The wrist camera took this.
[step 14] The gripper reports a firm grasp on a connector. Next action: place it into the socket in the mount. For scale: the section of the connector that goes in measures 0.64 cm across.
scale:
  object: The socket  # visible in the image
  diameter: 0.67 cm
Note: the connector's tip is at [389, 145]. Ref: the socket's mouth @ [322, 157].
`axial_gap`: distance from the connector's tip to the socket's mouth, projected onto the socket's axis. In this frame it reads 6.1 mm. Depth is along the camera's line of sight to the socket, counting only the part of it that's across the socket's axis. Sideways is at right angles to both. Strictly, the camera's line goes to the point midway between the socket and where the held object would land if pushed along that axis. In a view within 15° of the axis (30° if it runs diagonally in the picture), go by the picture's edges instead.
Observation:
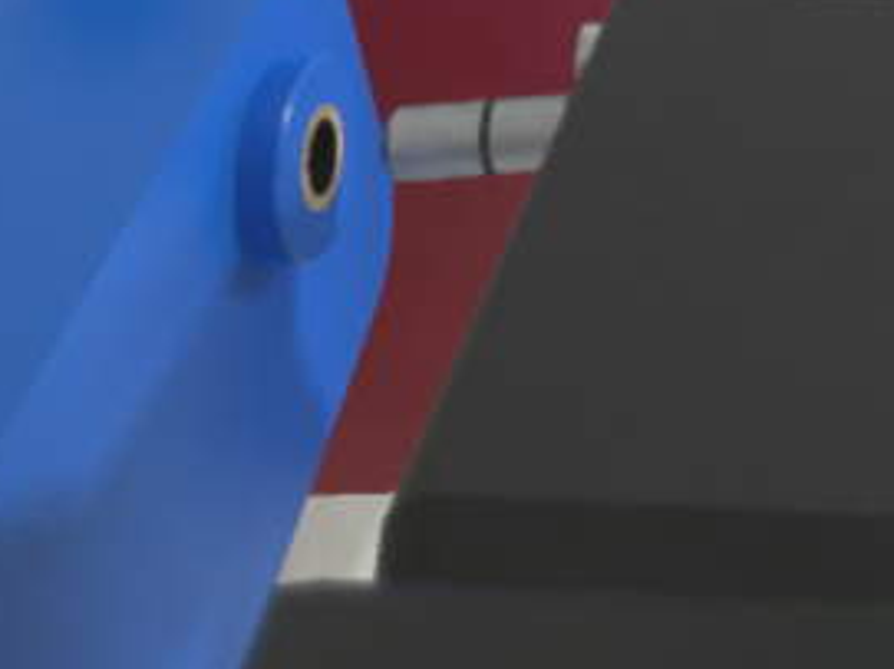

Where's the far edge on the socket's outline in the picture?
[336, 156]
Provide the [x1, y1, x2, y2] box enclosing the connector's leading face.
[381, 119, 397, 171]
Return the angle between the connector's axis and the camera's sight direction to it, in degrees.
71°
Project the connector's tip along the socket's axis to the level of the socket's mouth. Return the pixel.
[323, 148]
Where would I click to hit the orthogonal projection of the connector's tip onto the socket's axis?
[389, 154]
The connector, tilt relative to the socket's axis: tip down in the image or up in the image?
Down
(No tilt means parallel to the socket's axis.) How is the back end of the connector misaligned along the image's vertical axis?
Tilted up
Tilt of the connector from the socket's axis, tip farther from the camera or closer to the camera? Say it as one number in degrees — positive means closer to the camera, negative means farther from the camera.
+1
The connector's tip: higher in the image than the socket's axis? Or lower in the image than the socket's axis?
Higher
